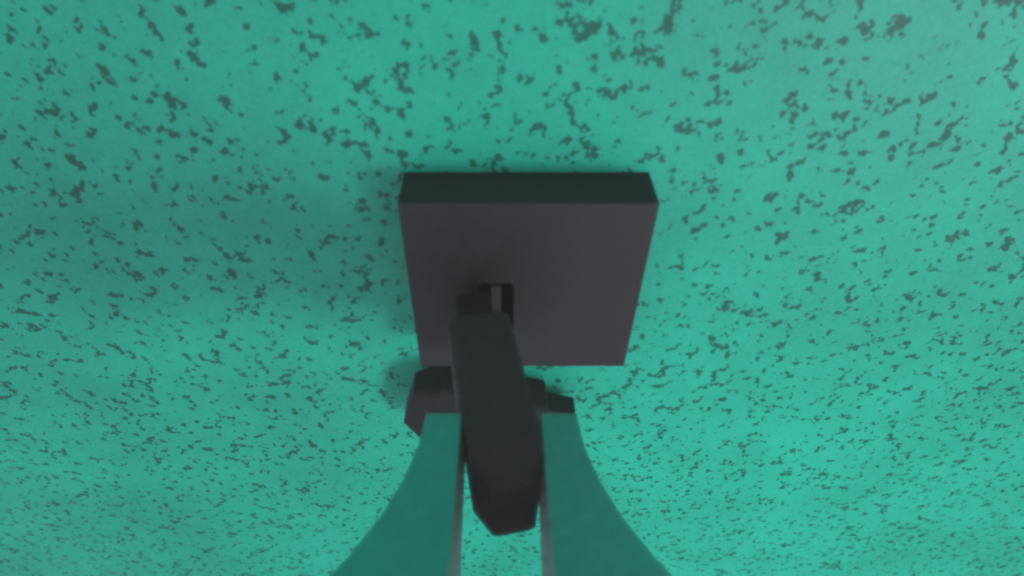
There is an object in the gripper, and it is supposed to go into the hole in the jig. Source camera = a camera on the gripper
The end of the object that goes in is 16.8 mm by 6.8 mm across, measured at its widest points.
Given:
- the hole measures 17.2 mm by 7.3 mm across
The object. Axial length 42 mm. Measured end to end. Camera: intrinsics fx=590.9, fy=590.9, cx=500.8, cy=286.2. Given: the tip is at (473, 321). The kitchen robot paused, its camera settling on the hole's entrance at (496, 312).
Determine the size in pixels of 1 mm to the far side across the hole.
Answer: 3.3

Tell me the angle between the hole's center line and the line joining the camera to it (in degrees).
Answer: 45°

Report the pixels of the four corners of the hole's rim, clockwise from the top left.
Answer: (477, 282), (514, 282), (513, 340), (480, 340)

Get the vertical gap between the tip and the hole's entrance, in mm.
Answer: 2.4 mm

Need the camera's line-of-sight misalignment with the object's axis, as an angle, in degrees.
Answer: 46°

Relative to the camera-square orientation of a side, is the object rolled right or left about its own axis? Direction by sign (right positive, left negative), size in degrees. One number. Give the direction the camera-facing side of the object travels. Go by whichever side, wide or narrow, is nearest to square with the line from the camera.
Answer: +6

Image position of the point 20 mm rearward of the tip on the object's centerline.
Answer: (489, 398)

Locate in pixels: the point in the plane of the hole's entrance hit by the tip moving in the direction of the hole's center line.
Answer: (473, 313)

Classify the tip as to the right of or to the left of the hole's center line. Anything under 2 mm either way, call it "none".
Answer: left

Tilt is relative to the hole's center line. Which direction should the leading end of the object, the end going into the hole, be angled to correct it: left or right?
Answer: right

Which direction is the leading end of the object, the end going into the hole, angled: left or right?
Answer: left

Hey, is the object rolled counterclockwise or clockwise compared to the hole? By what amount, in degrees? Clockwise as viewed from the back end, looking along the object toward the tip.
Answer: 0°

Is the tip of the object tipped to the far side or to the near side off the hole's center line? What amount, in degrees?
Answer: far side, 1°
